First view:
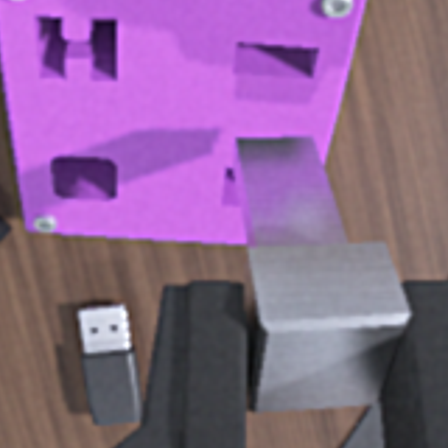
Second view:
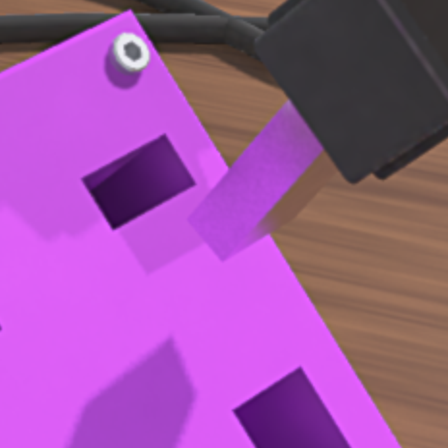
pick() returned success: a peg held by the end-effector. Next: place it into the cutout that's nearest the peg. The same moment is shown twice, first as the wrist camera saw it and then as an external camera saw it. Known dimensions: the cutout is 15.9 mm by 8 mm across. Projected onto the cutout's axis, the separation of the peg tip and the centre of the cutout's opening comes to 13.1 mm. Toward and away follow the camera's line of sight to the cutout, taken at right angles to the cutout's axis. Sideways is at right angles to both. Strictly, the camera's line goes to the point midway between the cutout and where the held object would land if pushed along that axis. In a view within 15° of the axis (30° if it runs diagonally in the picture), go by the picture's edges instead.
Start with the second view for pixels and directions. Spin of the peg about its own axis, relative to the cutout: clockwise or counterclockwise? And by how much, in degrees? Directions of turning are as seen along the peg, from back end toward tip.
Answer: 1° counterclockwise
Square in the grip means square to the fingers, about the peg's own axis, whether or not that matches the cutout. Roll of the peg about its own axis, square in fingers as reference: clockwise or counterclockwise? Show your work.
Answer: Across its tip, its midline runs from [223, 197] to [258, 240]
Square in the fingers, that would run from [222, 198] to [259, 239]
So it's rolled about 2° clockwise
Answer: clockwise
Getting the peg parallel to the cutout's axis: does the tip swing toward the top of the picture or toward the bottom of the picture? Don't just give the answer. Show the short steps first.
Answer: Tip at [241, 219]
10 mm back along its center line: [280, 174]
If it were straight, that would be at [284, 189]
The difference has a component of 14.4 px toward the top of the picture
At about 8.15 px/mm, that's 14.4 / 8.15 = 1.8 mm
Its back end leans asin(1.8 / 10) = 10° that way, so its tip points toward the bottom of the picture
Answer: up
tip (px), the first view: [272, 151]
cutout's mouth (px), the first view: [275, 60]
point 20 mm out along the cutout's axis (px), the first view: [281, 136]
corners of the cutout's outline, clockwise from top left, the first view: [236, 42], [319, 48], [312, 79], [232, 73]
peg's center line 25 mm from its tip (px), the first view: [295, 241]
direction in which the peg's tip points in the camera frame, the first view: [-0.05, -0.62, 0.79]
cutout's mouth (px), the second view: [139, 181]
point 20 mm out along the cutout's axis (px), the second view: [219, 121]
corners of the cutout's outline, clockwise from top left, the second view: [80, 178], [165, 133], [197, 184], [112, 231]
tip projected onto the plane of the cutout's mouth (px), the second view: [187, 255]
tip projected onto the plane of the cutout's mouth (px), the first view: [269, 103]
